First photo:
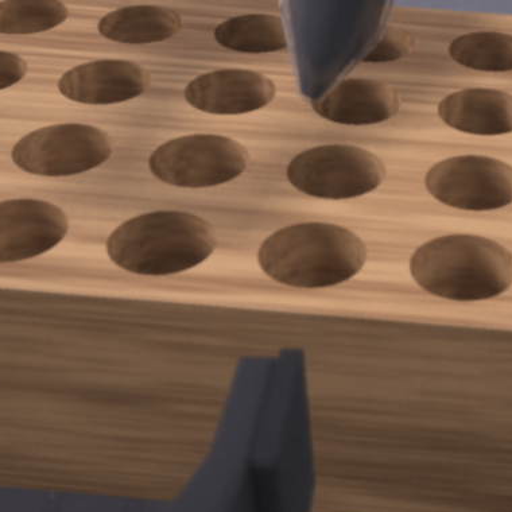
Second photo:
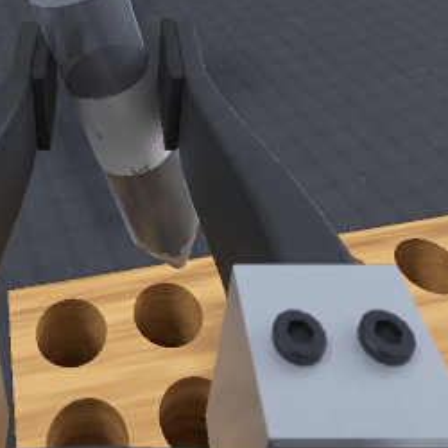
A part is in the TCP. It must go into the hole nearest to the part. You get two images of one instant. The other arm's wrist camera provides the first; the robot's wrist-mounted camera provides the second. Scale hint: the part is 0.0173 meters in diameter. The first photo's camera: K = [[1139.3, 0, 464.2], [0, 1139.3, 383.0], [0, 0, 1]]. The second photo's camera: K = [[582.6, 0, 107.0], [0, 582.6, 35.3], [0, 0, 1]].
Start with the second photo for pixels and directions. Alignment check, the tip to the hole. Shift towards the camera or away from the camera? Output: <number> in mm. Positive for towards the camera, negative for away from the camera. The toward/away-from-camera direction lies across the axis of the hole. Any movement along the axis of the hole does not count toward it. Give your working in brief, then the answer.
The second photo: tip at (178, 261), hole at (167, 313)
The first photo: tip at (310, 95), hole at (312, 254)
Let g be the gap along the axis, d the offset away from the second photo's camera, and s the offset to the right in the second photo
s ≈ 1.5 mm
In the second photo it looks 12.3 mm out along the axis: 0.53 g + 0.84 d - 0.01 s = 12.3
In the first photo it looks 26.7 mm out along the axis: 0.8 g - 0.5 d + 0.33 s = 26.7
Solving: g = 30.1 mm, d = -4.3 mm
So: -4.3
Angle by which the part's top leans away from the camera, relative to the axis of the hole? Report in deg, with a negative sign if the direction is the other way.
-3
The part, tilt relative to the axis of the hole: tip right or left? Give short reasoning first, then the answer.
Tip at (178, 261)
50 mm back along its center line: (124, 117)
If it were straight, that would be at (194, 108)
The difference has a component of 68.7 px left
At about 4.81 px/mm, that's 68.7 / 4.81 = 14.3 mm
Its top leans asin(14.3 / 50) = 17° that way, so its tip points right
So: right
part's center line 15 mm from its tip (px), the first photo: (331, 19)
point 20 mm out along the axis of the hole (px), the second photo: (172, 270)
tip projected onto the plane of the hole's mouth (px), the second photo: (171, 328)
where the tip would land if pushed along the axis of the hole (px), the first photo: (318, 239)
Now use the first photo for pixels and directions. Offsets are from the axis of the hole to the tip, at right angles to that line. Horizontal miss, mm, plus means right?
1.2 mm
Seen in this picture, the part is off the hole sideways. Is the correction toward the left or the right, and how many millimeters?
Toward the left, 1.2 mm
